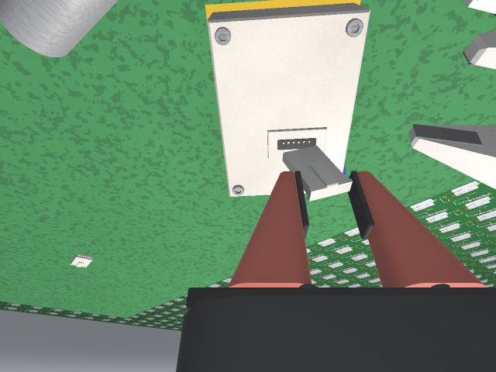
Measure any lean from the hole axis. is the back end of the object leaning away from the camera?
yes
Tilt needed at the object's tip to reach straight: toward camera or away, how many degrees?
Away, 11°
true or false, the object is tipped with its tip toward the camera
true
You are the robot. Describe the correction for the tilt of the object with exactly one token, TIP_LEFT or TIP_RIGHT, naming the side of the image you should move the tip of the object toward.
TIP_RIGHT
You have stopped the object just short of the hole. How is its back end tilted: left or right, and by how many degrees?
Right, 17°
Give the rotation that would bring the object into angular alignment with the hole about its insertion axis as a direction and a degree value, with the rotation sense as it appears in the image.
anticlockwise 3 deg
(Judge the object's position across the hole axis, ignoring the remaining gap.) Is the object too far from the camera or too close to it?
Too far from the camera, by 2.5 mm.
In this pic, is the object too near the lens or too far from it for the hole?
Too far
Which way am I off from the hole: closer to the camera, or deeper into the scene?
Deeper into the scene.
